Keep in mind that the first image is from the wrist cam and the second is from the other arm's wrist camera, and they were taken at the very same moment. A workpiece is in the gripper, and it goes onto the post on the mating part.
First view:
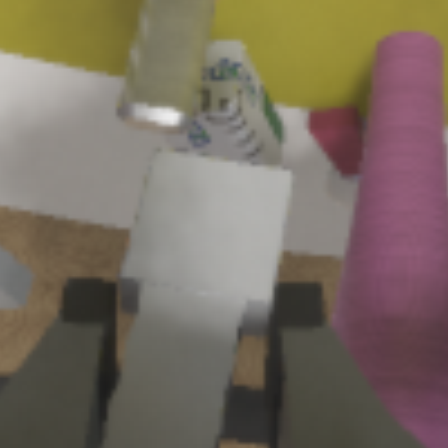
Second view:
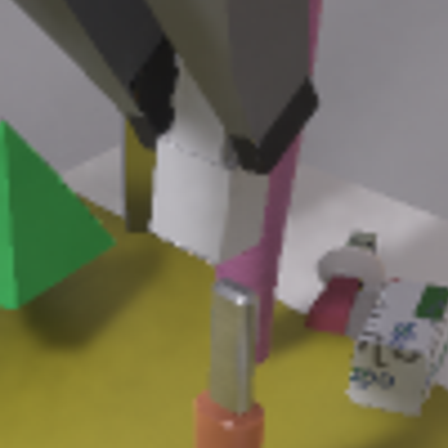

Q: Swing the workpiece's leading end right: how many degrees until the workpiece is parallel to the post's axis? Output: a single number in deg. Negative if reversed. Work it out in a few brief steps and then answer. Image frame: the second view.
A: Leading end at (204, 236)
20 mm back along its center line: (215, 143)
If it were straight, that would be at (207, 144)
The difference has a component of 7.8 px right
At about 5.17 px/mm, that's 7.8 / 5.17 = 1.5 mm
Its rear end leans asin(1.5 / 20) = 4° that way, so its leading end points left
=> 4
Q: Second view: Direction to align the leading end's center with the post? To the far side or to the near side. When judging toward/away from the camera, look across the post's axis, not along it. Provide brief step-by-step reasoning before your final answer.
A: The second view: leading end at (204, 236), post at (235, 286)
The first view: leading end at (222, 181), post at (152, 126)
Let g be the gap along the axis, d the offset away from the second view's camera, and s the offset to the right in the second view
s ≈ -6.7 mm
In the second view it looks 9.7 mm out along the axis: 0.85 g + 0.52 d + 0.01 s = 9.7
In the first view it looks 10.8 mm across the axis (right is positive): 0.71 d - 0.7 s = 10.8
Solving: g = 6.2 mm, d = 8.6 mm
=> near side
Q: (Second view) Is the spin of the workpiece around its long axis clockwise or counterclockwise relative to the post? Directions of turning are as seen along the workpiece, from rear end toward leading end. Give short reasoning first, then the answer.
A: Across its leading end, its midline runs from (170, 220) to (241, 254)
Matched to the post, that would run from (172, 218) to (238, 255)
So it's rolled about 4° counterclockwise
=> counterclockwise
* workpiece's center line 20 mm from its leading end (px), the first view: (193, 309)
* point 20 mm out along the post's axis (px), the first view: (125, 246)
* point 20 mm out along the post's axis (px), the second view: (240, 195)
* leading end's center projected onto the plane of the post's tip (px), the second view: (204, 263)
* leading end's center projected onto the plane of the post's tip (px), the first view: (228, 145)
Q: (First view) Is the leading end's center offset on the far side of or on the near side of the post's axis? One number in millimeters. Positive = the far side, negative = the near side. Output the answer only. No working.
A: 1.7
